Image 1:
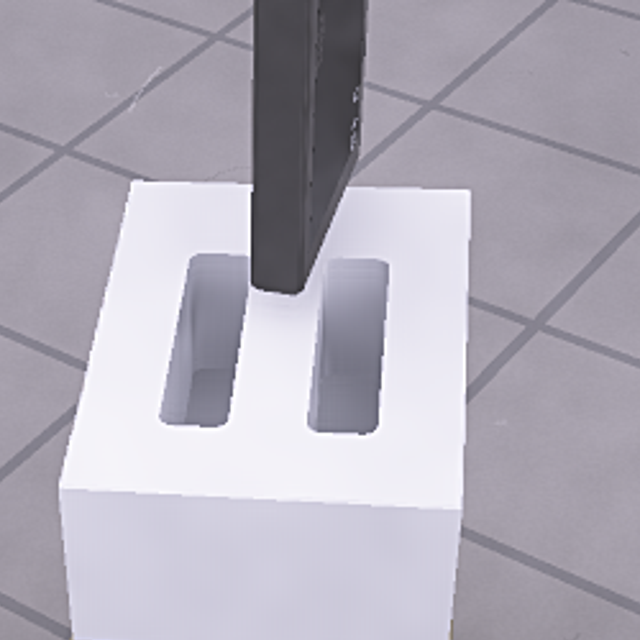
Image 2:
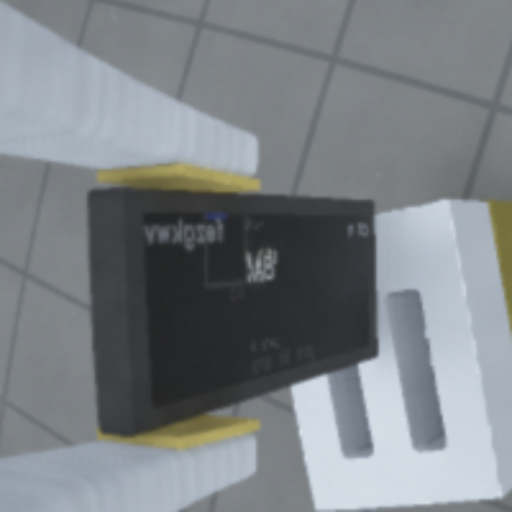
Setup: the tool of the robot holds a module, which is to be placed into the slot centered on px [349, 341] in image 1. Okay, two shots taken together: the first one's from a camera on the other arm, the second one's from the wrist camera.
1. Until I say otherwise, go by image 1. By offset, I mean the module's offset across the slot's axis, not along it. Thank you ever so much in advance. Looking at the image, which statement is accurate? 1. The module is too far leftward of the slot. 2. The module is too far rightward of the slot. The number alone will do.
1
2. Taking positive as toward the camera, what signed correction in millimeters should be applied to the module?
+20.2 mm
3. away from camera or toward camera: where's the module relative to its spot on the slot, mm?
away from camera, 20.2 mm
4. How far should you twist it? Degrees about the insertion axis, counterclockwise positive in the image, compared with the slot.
+10
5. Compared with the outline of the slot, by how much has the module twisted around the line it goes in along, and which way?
Clockwise, 10°.
